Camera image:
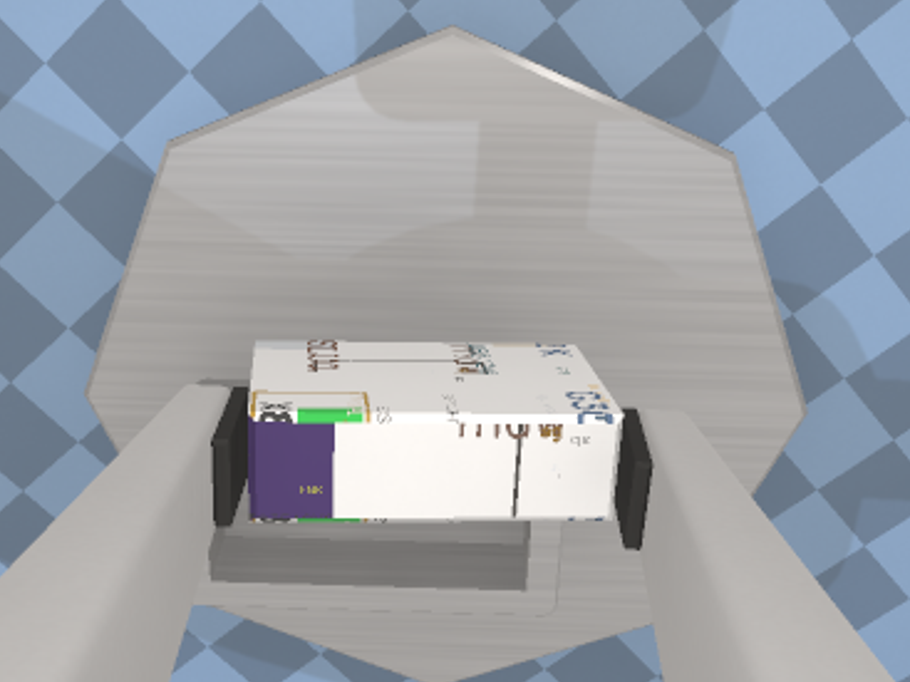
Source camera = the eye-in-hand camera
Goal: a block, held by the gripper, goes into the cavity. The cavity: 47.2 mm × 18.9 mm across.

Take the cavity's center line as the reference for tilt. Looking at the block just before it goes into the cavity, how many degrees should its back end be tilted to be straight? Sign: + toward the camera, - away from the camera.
-8°
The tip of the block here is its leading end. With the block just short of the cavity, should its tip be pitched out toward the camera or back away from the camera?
Out toward the camera
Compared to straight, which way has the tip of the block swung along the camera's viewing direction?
Away from the camera
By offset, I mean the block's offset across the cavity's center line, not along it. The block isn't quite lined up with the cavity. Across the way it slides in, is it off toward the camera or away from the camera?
toward
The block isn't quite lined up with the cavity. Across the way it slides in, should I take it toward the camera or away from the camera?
away
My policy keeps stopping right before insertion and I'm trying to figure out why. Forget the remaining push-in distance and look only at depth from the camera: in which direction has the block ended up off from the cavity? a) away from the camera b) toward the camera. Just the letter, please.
b
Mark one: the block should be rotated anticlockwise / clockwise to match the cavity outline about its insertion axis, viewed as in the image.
anticlockwise
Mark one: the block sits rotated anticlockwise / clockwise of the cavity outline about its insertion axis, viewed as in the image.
clockwise
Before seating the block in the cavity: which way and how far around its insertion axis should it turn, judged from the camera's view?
counterclockwise 2°
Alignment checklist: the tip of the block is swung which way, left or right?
left
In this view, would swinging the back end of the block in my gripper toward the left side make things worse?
No
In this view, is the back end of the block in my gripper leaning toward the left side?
No
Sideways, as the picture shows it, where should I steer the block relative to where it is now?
Further left
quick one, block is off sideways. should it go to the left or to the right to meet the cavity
to the left
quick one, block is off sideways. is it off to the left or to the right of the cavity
to the right
